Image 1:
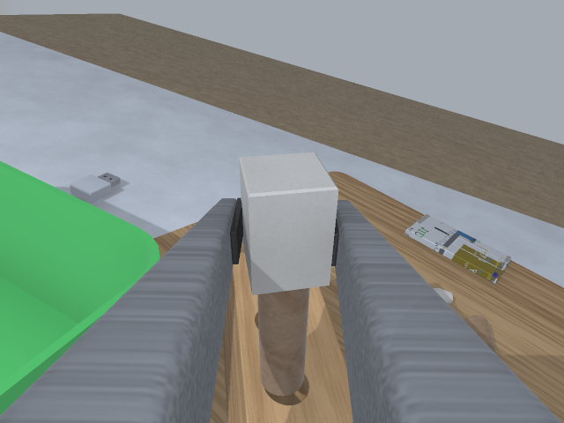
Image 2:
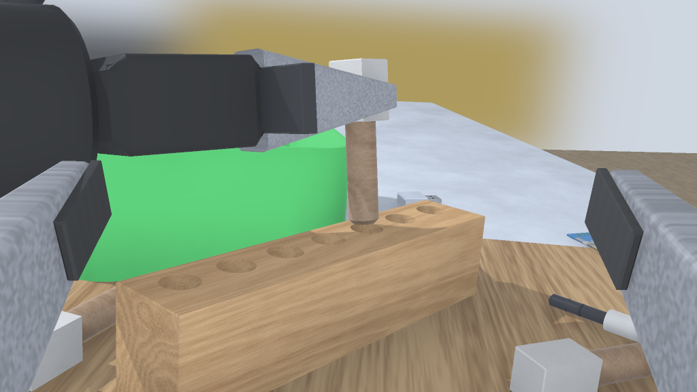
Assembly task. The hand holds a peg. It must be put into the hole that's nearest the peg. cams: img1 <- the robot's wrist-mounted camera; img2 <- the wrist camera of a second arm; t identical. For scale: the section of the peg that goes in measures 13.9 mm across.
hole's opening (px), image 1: (286, 383)
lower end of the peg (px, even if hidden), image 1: (282, 379)
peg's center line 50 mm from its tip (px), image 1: (284, 256)
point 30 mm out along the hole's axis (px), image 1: (305, 319)
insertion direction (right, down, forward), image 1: [-0.18, 0.83, 0.52]
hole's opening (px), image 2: (366, 228)
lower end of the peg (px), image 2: (363, 222)
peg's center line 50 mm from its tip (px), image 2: (360, 113)
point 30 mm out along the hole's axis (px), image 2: (372, 164)
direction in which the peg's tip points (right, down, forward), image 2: [0.04, 0.99, 0.12]
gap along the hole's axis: 2.2 mm
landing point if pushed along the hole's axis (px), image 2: (363, 227)
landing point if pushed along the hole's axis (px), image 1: (280, 383)
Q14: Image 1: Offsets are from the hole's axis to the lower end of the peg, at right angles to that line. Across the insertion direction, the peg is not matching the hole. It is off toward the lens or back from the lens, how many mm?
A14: Toward the lens, 0.8 mm.
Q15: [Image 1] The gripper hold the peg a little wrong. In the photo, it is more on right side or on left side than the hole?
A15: Left side
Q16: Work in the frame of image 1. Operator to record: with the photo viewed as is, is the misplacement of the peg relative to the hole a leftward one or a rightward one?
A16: Leftward
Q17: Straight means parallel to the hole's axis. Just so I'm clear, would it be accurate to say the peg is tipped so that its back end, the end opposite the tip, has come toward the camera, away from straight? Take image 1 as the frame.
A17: Yes
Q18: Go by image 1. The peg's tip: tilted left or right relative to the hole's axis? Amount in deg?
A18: right, 10°
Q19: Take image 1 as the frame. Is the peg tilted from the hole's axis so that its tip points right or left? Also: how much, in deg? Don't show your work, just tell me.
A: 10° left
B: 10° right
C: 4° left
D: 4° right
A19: B
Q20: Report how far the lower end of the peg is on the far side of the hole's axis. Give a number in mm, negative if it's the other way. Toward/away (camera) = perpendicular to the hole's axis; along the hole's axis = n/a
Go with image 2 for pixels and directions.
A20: 1.1
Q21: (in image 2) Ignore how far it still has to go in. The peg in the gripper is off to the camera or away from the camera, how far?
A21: Away from the camera, 1.1 mm.
